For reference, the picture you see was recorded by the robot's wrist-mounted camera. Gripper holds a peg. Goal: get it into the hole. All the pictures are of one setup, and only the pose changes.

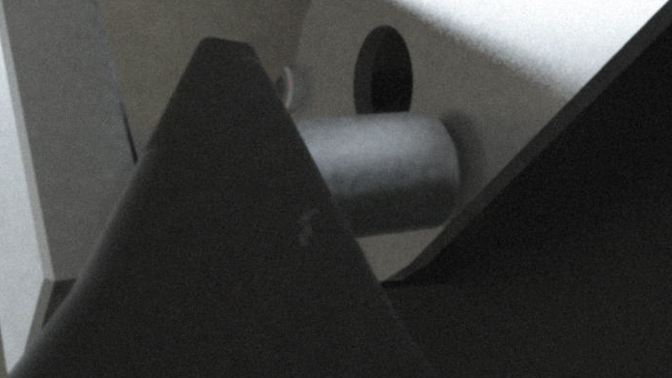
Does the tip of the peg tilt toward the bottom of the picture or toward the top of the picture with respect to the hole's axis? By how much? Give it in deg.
4° up
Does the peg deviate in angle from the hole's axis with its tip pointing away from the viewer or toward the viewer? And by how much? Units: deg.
2° away
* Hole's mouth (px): [381, 84]
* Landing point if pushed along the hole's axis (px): [436, 169]
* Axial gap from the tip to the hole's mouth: 0.5 mm

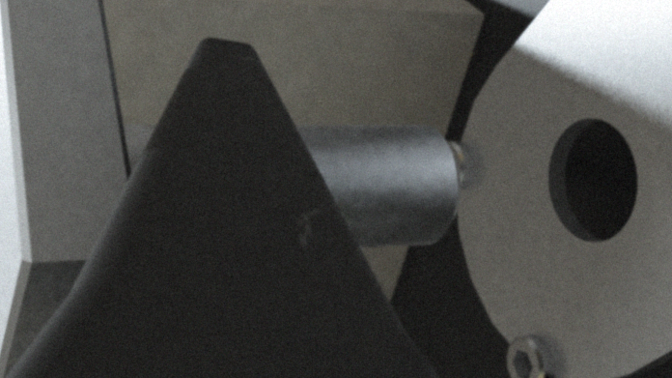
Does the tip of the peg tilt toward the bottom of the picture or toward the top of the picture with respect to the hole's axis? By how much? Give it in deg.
0°
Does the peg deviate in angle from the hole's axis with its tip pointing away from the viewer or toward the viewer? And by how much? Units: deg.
0°
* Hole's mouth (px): [590, 180]
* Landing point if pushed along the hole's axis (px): [590, 180]
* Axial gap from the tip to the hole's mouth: 17.7 mm

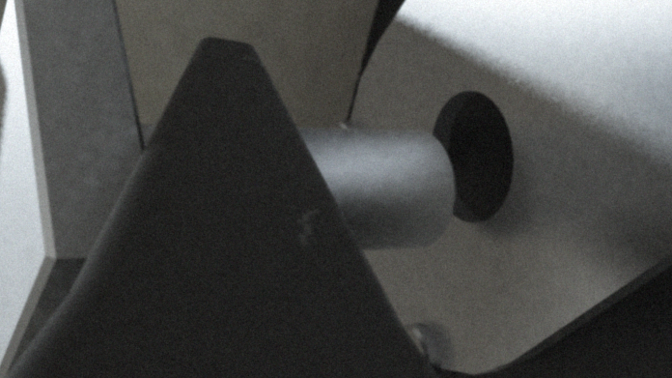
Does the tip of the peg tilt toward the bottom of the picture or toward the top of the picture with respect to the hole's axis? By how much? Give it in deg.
2° down
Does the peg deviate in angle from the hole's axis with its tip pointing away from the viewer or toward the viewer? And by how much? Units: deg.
2° away
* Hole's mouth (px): [469, 156]
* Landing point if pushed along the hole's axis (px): [456, 187]
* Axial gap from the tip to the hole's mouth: 3.3 mm

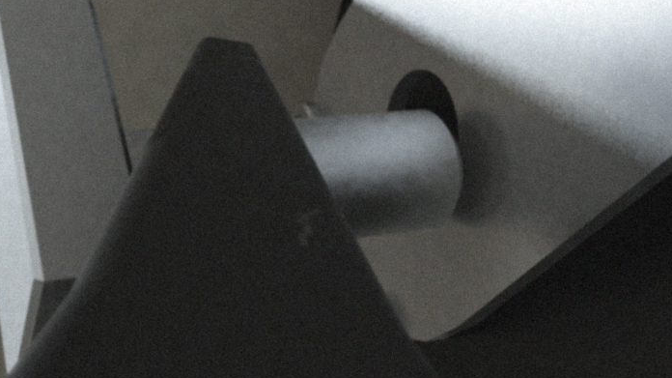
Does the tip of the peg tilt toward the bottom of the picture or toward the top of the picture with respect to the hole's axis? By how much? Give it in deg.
2° up
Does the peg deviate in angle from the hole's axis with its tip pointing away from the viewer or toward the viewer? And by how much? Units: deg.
2° toward
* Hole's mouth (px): [419, 132]
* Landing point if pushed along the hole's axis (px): [446, 167]
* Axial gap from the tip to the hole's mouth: 1.3 mm

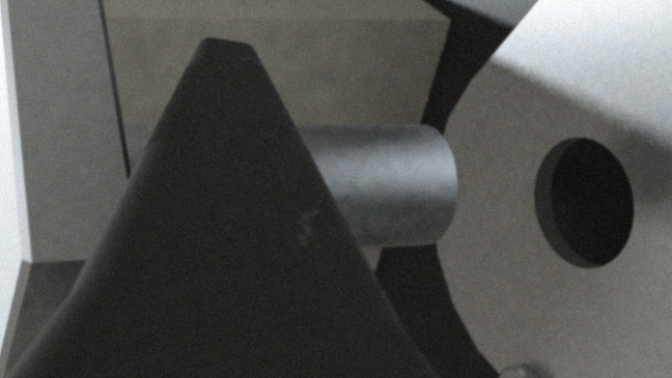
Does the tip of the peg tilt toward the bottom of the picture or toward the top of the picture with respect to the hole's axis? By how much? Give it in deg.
3° down
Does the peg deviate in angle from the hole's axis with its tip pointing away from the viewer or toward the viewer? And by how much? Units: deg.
3° toward
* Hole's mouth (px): [580, 202]
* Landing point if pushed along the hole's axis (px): [544, 174]
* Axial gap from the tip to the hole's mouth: 13.0 mm

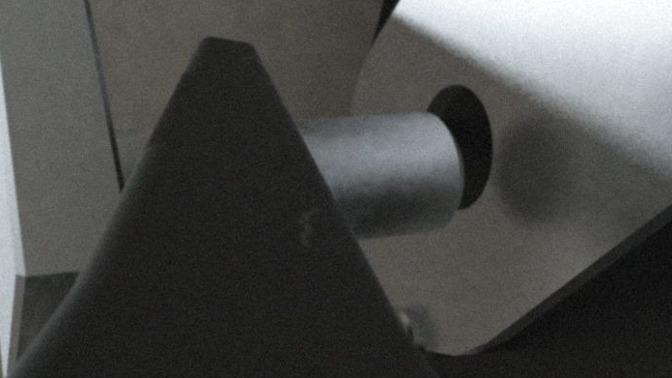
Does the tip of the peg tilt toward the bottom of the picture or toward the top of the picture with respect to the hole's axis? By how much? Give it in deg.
3° up
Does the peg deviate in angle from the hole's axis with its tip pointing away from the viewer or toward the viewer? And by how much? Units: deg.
2° toward
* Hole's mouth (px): [454, 147]
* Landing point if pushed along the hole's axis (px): [481, 170]
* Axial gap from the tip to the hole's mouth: 4.7 mm
